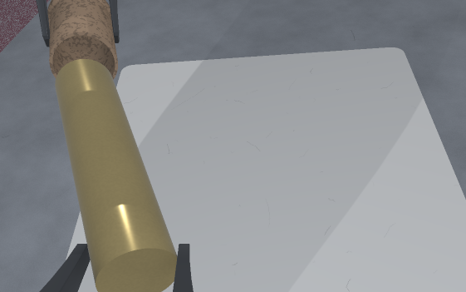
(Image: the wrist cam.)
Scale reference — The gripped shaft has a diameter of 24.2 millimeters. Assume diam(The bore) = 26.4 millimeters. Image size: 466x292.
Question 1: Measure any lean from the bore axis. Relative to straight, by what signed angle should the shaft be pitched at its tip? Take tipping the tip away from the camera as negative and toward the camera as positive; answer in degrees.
+1.8°
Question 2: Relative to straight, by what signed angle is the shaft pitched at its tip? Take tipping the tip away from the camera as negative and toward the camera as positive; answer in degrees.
-1.8°
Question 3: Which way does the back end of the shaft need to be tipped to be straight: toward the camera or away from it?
The back end needs to be tipped away from the camera.
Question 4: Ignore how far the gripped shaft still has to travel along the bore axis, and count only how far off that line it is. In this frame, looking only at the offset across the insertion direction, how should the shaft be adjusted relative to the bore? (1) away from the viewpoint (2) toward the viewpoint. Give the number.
2
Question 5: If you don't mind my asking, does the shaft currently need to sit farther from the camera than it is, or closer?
closer
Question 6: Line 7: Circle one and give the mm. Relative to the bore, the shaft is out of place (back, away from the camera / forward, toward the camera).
Back, away from the camera, 2.6 mm
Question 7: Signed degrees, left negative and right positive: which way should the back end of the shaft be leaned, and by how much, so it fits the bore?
-6.2°
